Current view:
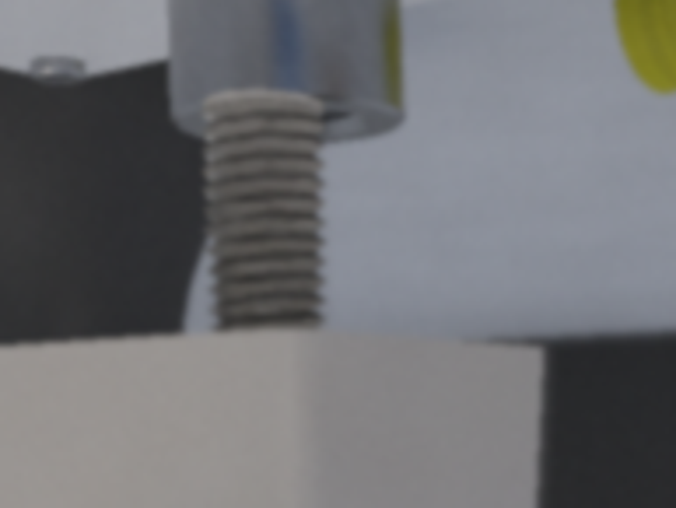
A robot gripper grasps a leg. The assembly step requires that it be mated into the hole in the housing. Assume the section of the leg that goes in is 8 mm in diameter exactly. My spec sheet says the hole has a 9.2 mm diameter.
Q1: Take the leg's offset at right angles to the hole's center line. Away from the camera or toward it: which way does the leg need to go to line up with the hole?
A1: away
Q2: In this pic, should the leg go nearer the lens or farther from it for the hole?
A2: Farther
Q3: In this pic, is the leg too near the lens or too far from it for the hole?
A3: Too near
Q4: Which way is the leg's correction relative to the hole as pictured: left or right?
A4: Right
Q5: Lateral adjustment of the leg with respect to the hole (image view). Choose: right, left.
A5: Right
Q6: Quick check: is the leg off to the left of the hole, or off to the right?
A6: It's off to the left.
